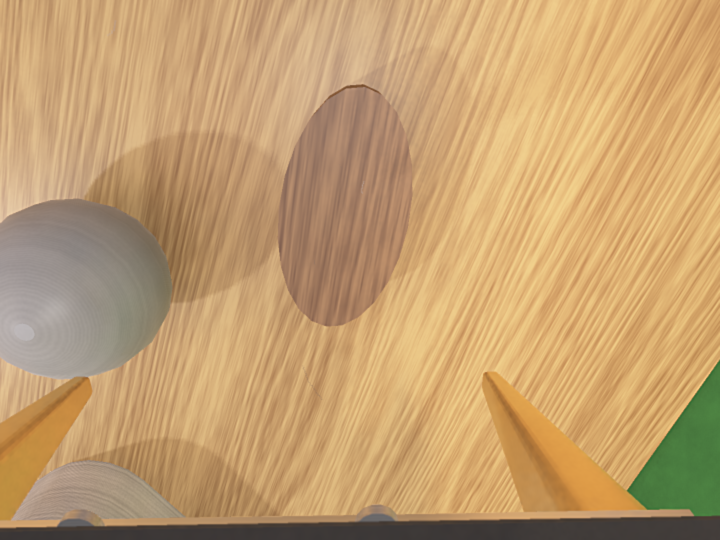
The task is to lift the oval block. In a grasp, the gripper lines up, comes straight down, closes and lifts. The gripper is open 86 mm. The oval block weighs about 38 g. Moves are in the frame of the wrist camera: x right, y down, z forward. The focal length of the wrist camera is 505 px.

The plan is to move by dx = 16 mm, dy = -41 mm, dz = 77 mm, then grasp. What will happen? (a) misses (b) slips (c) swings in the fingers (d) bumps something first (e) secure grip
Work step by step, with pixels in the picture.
Open fingertips: (244, 227) and (475, 225)
Their height above the table: 4 mm
Way in: clear.
The fingers overlap it by 19 mm from their tips.
Width at the pads: 42 mm
Once gripped, the pads press on it about 5° from head-on.
Weight: about 38 g
Center of mass: (344, 208), 9 mm horizontally from the middle of where it's gripped
The pads can hold that.
Answer: e
